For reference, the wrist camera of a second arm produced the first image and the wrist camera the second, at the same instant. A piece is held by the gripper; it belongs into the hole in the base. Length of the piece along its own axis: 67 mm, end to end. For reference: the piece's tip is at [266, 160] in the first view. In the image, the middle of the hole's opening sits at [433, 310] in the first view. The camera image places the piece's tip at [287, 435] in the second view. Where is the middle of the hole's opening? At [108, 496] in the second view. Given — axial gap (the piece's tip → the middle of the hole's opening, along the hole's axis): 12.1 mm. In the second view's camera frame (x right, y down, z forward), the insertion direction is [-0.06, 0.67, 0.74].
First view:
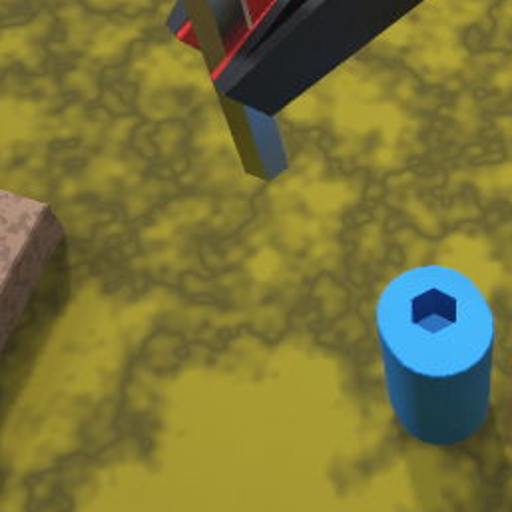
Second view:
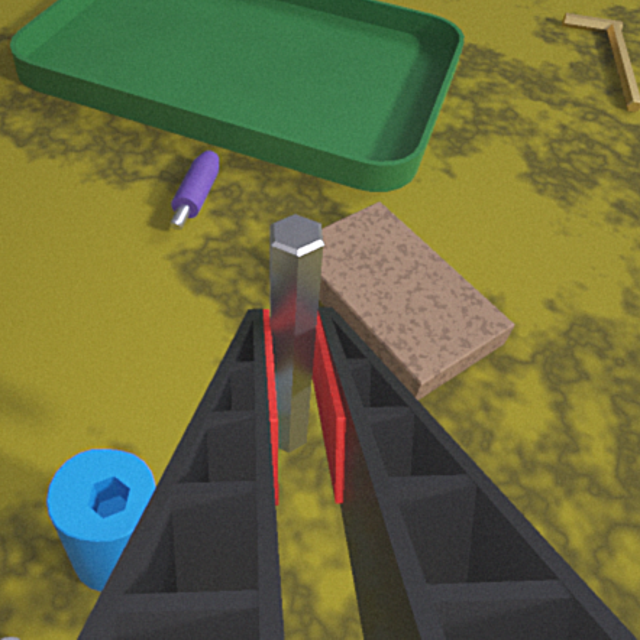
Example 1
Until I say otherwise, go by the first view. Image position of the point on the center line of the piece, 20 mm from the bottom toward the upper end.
[248, 103]
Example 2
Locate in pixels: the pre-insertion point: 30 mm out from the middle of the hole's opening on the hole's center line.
[430, 233]
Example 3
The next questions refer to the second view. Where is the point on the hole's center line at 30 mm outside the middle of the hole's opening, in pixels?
[92, 437]
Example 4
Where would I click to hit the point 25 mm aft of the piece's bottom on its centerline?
[290, 375]
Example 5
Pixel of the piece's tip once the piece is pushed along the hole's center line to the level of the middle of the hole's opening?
[283, 457]
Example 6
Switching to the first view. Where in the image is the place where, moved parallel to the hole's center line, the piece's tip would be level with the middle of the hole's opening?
[275, 194]
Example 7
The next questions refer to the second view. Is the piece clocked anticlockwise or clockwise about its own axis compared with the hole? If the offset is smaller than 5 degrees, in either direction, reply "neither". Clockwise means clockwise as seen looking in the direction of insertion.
anticlockwise
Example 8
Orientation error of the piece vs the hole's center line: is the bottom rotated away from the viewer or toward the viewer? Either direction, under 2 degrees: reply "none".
toward
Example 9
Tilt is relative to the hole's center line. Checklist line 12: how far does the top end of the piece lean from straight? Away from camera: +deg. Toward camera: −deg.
2°
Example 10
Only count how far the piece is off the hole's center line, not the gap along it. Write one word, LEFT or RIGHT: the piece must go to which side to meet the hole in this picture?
LEFT
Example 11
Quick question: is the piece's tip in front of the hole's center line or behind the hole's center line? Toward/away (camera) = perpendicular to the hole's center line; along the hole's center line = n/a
behind
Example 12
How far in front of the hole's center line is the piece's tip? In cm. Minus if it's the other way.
-0.67
